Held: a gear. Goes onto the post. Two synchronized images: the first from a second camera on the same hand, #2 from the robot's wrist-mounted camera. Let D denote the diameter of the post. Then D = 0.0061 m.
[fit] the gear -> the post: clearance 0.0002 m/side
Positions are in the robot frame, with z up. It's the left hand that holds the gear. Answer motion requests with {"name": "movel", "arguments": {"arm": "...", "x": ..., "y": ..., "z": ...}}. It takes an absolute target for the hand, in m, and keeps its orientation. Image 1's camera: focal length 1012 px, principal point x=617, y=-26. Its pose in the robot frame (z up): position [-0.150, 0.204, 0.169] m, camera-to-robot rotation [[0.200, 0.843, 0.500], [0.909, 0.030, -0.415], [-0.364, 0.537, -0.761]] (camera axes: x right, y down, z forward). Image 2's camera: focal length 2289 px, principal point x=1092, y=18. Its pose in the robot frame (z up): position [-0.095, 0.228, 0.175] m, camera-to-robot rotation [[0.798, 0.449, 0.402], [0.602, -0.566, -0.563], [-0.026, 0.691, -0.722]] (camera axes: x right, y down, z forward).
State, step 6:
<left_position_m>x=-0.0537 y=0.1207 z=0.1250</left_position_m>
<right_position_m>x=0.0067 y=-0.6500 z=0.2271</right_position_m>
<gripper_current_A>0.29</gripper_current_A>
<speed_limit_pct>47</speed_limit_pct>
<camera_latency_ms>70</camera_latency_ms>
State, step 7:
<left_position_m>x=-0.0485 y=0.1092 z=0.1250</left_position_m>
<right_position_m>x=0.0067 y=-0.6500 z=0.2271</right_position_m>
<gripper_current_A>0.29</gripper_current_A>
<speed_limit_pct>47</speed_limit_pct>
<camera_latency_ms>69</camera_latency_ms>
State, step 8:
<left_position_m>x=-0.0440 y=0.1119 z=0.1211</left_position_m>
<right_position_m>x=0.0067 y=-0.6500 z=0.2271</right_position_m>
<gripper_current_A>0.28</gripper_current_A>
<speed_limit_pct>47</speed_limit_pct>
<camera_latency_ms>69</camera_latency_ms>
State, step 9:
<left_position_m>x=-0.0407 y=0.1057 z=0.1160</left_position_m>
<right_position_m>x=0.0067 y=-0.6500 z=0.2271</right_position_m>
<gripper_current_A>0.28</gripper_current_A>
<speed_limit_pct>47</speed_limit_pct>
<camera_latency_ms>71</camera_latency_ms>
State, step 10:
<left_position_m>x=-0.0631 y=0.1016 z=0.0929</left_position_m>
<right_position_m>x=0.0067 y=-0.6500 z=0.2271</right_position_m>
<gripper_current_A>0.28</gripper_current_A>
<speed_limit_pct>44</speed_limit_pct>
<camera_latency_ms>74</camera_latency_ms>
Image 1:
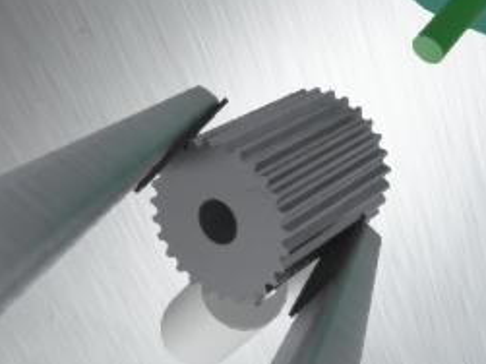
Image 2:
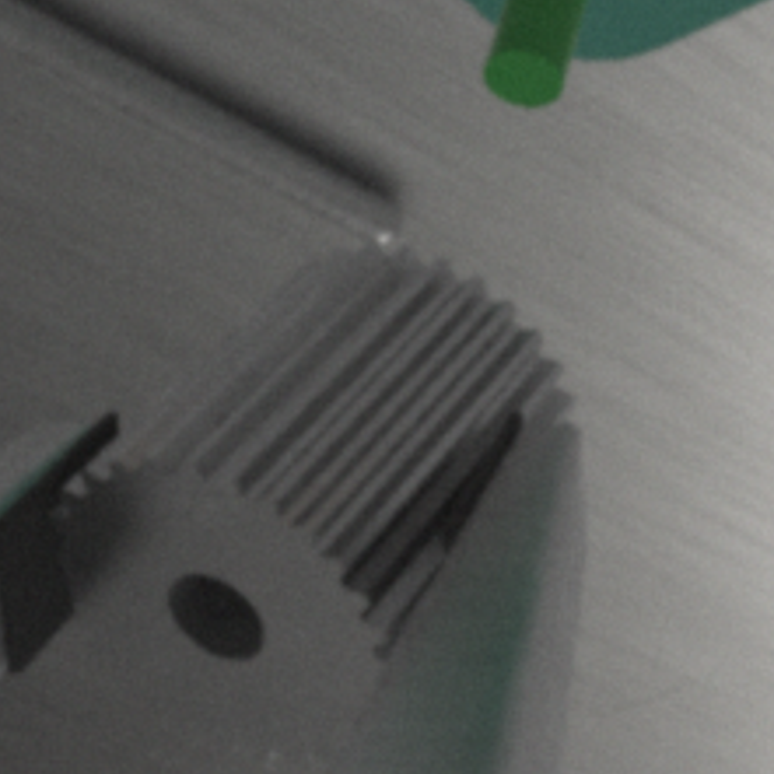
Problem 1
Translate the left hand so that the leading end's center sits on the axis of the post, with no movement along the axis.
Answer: {"name": "movel", "arguments": {"arm": "left", "x": -0.0628, "y": 0.1024, "z": 0.0929}}

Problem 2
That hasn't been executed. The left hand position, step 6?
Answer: x=-0.0537 y=0.1207 z=0.1250

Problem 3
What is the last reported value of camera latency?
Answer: 74 ms
